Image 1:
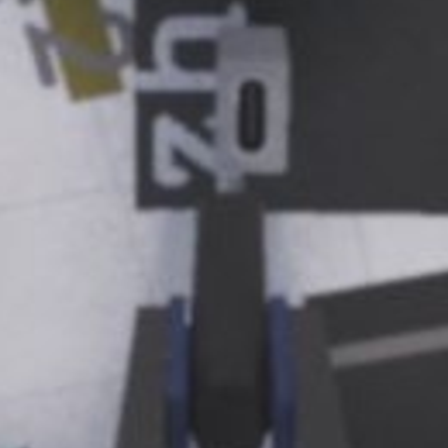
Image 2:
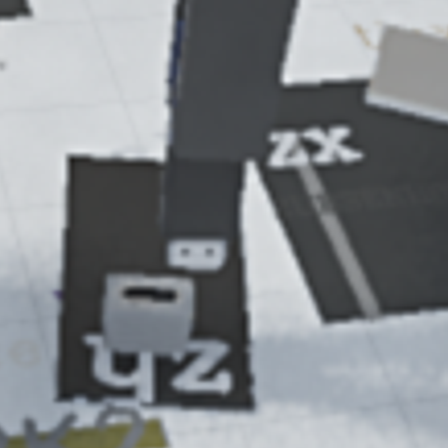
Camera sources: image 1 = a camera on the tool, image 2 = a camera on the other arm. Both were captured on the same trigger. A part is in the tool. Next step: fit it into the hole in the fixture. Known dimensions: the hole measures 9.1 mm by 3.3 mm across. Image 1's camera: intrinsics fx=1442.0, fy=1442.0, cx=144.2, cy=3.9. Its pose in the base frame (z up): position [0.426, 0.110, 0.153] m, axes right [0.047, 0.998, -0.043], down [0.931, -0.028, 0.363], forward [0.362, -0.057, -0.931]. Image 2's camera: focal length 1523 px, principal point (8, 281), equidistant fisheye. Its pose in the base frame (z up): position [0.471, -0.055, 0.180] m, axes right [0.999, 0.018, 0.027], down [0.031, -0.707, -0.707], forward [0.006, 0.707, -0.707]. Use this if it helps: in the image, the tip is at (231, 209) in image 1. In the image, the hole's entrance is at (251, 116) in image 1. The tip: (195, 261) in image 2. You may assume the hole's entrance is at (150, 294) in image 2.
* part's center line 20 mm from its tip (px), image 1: (229, 313)
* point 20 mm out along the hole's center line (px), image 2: (162, 198)
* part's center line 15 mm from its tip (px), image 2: (203, 187)
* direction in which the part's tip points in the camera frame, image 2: [0.01, 0.70, 0.72]
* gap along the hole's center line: 9.7 mm
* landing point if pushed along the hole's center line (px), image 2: (188, 307)
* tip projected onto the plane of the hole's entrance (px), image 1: (229, 165)
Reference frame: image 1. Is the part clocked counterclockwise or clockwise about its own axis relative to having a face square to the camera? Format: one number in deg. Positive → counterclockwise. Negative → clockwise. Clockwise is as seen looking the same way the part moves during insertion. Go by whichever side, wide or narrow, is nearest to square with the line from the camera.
1.5
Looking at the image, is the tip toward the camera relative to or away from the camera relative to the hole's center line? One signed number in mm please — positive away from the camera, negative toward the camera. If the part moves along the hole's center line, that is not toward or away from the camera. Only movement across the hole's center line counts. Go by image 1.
5.8
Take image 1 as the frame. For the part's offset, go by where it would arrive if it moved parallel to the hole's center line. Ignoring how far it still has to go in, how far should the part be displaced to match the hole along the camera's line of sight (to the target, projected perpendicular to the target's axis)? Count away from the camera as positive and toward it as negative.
-5.8 mm
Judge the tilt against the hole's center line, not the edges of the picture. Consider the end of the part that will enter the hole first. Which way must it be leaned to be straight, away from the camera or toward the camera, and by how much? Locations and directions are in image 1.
Toward the camera, 1.9°
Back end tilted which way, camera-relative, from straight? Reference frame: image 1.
Toward the camera.
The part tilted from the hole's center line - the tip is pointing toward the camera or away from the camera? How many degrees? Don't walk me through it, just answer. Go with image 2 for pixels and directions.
1.3° away
